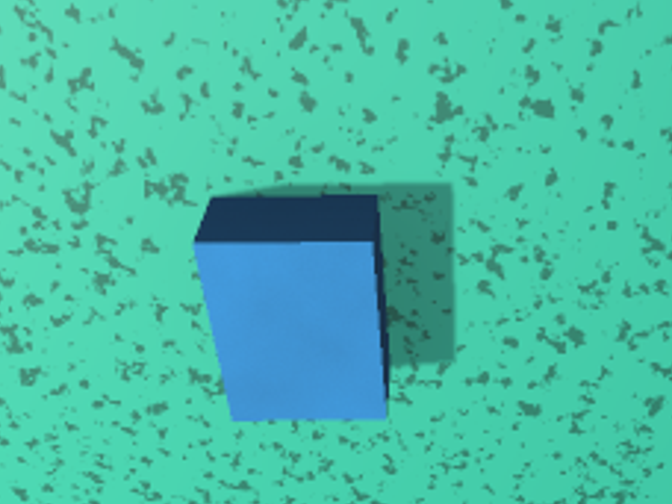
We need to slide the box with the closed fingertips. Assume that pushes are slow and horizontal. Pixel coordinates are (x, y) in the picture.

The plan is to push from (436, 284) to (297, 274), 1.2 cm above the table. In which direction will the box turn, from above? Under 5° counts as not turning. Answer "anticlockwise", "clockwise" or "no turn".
anticlockwise
